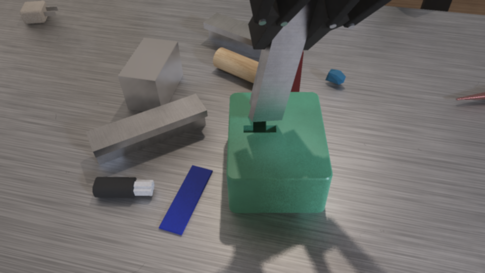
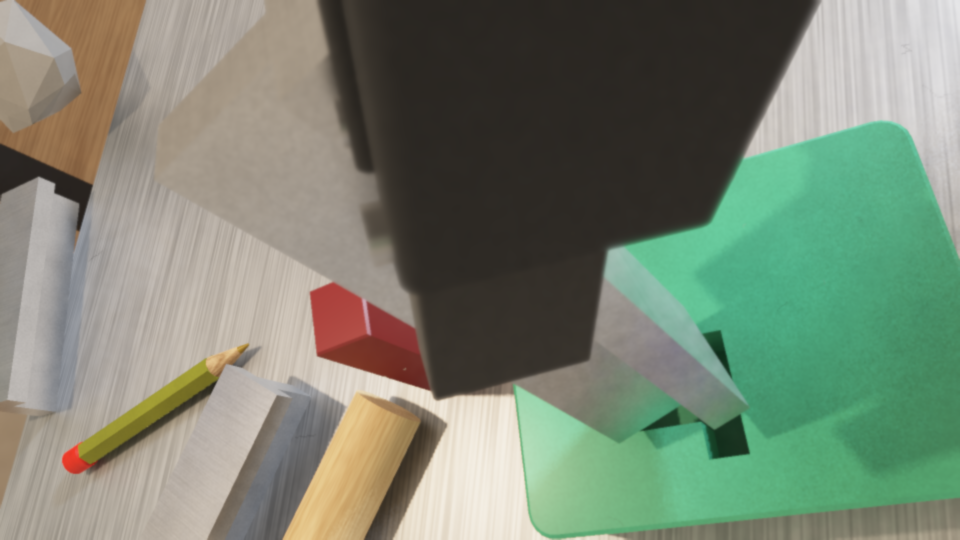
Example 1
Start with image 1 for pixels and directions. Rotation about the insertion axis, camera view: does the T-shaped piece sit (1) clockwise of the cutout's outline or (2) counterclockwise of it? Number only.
2
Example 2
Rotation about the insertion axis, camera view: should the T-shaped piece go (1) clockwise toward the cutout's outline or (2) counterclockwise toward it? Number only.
1
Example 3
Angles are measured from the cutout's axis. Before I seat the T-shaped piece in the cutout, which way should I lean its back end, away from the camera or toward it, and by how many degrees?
Toward the camera, by 12 degrees.
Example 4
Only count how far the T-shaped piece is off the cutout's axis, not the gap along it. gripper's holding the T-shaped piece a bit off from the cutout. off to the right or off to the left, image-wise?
to the right
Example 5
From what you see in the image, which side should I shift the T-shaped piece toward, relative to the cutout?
The left
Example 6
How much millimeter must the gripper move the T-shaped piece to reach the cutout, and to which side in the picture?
1.0 mm to the left
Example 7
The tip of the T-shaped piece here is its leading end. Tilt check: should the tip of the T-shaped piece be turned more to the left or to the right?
right
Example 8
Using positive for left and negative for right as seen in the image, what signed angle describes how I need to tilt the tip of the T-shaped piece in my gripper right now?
-11°
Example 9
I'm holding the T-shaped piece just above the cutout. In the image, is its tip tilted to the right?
No
